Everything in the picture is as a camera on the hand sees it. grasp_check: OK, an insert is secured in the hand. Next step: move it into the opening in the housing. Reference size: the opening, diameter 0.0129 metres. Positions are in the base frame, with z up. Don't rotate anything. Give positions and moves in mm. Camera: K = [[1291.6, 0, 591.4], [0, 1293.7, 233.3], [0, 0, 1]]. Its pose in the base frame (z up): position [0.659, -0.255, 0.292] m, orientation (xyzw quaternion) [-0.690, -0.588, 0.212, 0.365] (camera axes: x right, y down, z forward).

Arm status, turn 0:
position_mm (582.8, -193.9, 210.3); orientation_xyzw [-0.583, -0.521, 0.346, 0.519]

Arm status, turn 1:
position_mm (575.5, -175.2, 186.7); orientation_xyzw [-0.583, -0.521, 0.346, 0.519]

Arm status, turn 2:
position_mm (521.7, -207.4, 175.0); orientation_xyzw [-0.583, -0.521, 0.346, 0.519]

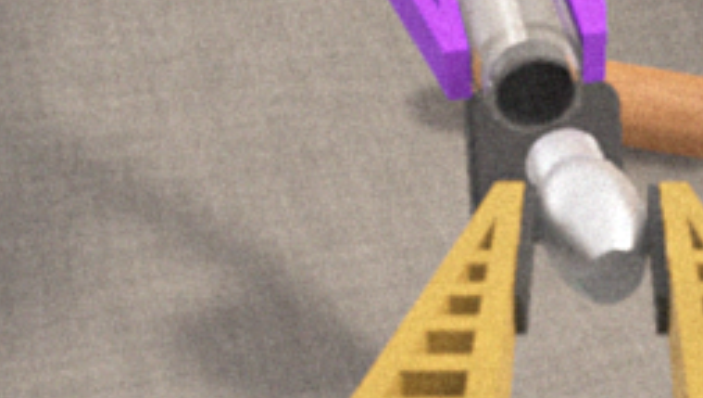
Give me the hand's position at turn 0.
(582.8, -193.9, 210.3)
